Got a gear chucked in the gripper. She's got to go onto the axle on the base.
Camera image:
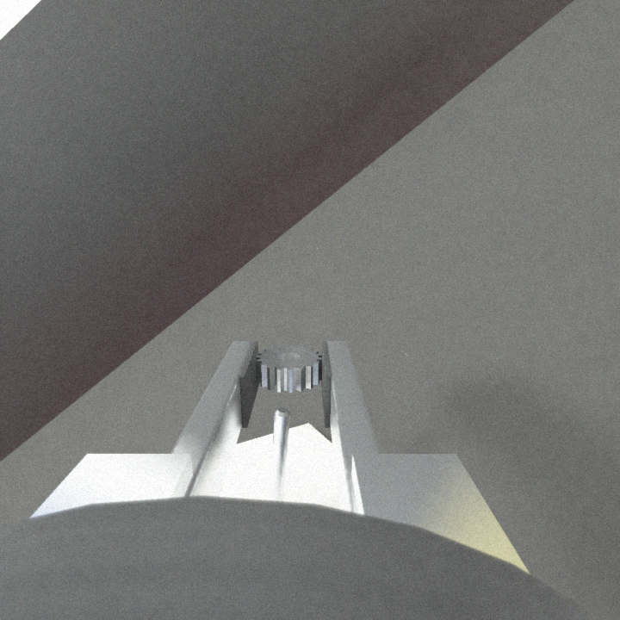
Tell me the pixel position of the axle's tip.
(282,410)
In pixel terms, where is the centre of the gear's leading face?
(289,377)
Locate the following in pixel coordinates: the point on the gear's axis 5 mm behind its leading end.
(289,363)
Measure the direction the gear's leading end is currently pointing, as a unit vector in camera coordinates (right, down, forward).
[0.00, 0.97, 0.26]
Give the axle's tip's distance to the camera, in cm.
14.2 cm
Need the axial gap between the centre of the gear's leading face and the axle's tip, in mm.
15.1 mm
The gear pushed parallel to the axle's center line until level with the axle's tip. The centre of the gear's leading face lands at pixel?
(286,416)
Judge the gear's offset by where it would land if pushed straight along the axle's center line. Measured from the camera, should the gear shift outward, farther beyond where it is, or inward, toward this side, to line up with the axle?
Outward
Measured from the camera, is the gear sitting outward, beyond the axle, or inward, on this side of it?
Inward
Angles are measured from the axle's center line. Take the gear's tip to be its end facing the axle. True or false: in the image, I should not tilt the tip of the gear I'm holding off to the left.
False
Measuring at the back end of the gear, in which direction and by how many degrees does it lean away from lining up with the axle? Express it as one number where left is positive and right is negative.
+4.6°
